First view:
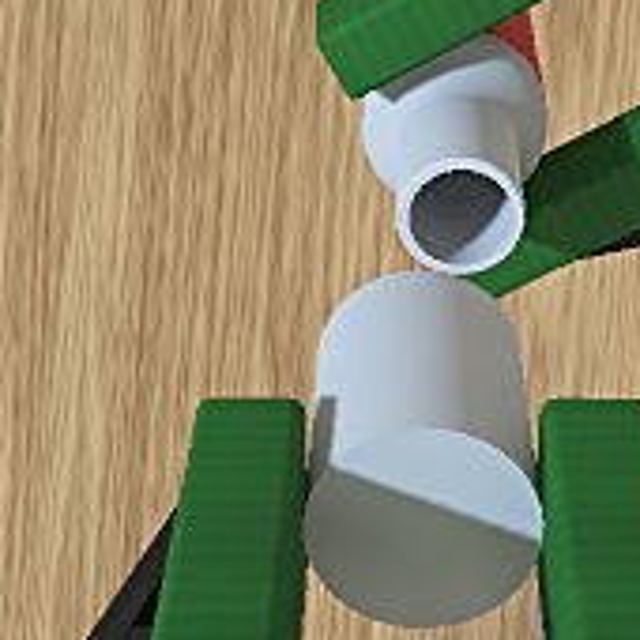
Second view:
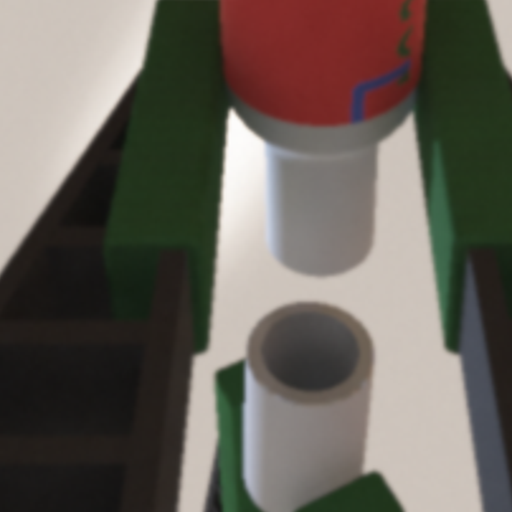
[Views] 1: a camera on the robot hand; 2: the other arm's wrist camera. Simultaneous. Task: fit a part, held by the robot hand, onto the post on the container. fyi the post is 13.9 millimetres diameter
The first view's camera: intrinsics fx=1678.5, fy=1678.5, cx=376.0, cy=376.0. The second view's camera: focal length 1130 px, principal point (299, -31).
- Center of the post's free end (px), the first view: (461, 218)
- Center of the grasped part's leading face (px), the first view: (419, 360)
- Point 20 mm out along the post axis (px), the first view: (467, 307)
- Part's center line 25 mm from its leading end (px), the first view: (422, 506)
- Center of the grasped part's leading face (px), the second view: (310, 350)
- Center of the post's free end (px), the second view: (320, 236)
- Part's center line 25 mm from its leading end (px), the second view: (304, 456)
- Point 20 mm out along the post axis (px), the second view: (319, 339)
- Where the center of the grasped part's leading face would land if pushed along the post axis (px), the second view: (311, 210)
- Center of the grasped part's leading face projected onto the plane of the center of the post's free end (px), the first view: (417, 228)
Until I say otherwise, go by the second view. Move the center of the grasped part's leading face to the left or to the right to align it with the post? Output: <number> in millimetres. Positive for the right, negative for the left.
1
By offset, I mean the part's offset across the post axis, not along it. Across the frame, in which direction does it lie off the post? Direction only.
left
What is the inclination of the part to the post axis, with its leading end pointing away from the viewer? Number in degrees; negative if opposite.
1
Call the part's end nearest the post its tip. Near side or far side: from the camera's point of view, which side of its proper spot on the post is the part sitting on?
Far side
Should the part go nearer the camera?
Yes
